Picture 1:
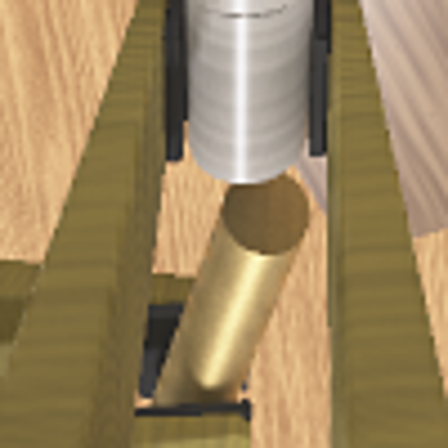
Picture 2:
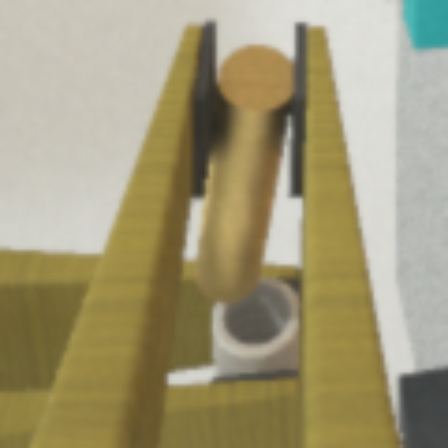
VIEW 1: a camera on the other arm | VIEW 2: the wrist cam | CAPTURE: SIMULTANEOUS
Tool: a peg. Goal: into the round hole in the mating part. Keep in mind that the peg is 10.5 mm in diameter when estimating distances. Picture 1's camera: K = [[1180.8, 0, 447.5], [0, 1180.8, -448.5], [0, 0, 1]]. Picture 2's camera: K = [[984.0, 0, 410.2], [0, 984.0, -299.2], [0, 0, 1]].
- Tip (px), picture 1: [266, 210]
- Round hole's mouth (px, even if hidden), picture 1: [249, 134]
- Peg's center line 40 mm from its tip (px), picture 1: [196, 392]
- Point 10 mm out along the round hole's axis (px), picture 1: [248, 194]
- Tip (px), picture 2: [228, 269]
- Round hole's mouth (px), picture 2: [257, 313]
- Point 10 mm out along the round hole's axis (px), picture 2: [256, 266]
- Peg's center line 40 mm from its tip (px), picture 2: [252, 112]
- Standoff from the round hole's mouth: 7 mm
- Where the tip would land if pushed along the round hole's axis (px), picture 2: [229, 302]
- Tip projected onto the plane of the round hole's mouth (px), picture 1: [267, 166]
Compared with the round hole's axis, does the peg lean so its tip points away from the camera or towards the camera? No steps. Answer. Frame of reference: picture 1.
Towards
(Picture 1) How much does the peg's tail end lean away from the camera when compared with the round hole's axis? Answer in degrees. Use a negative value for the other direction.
7
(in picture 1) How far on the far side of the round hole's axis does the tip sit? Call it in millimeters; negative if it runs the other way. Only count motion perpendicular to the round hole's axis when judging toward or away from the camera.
-5
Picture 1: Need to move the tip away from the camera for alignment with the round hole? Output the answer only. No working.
Yes
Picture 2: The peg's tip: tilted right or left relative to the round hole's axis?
Left
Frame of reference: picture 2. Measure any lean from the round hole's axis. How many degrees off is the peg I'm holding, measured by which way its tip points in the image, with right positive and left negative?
-6°
